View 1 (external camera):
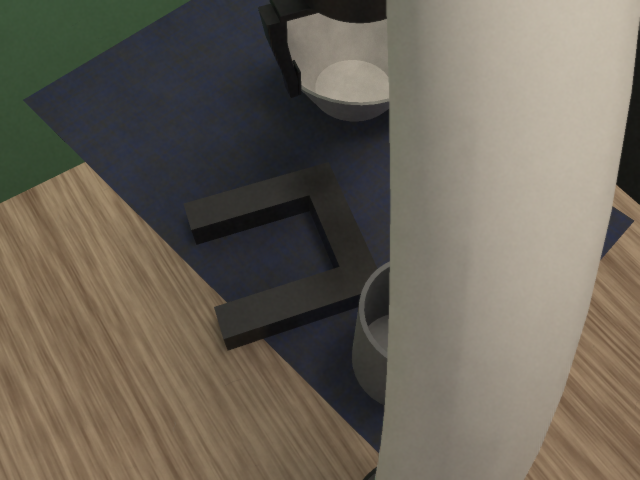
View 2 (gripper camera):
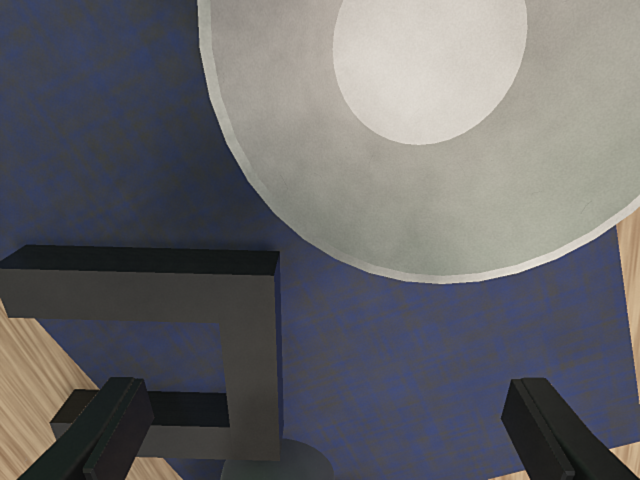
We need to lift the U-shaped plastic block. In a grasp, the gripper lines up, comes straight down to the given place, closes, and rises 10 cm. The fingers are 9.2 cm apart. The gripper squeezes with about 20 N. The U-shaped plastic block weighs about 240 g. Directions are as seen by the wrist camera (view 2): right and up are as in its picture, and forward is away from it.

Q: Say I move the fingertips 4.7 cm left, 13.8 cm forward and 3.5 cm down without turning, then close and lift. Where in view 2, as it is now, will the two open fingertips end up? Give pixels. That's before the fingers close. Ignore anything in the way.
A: [171, 363] and [321, 363]

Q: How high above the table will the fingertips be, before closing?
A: 0.3 cm

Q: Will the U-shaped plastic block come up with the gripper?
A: Yes.

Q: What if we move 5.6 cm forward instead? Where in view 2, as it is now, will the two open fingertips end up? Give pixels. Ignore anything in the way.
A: [209, 343] and [439, 343]

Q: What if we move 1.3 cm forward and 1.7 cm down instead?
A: [168, 439] and [484, 440]

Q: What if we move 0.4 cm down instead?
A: [148, 413] and [503, 414]

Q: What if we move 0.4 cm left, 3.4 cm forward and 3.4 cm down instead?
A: [180, 456] and [446, 458]

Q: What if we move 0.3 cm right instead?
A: [159, 397] and [514, 398]

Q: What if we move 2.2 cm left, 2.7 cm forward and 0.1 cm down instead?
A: [121, 368] and [399, 368]
